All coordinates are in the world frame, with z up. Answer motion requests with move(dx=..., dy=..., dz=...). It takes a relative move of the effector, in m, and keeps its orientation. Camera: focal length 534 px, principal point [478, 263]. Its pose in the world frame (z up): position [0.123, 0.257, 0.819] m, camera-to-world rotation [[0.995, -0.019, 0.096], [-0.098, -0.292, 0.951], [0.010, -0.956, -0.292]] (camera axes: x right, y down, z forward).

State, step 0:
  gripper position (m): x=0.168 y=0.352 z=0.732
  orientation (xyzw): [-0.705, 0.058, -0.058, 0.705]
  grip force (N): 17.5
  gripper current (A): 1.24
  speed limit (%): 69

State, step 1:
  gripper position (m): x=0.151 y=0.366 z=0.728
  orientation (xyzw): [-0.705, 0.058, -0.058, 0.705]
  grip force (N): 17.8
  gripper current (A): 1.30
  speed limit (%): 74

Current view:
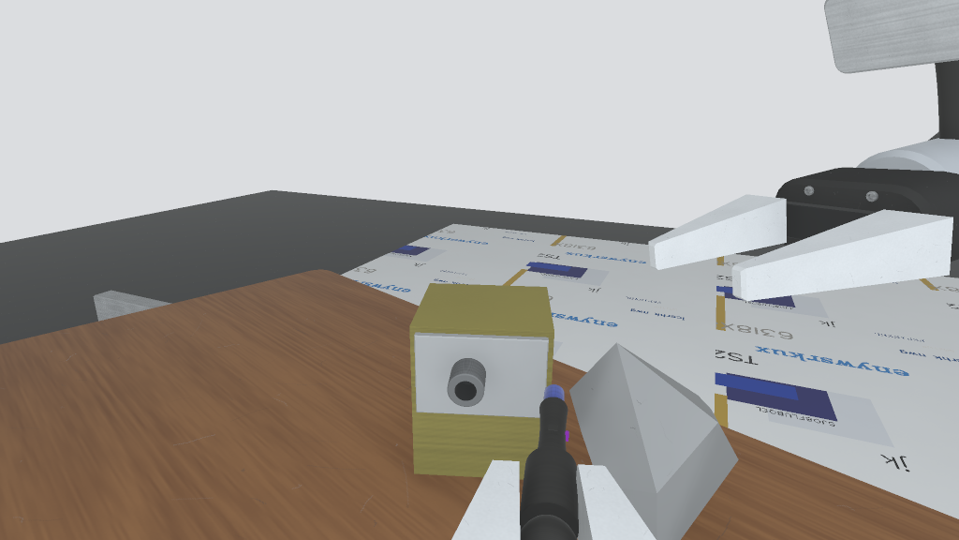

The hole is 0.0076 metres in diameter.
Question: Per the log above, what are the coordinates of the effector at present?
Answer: x=0.151 y=0.366 z=0.728
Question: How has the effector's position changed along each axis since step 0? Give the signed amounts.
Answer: x=-0.017 y=0.014 z=-0.004
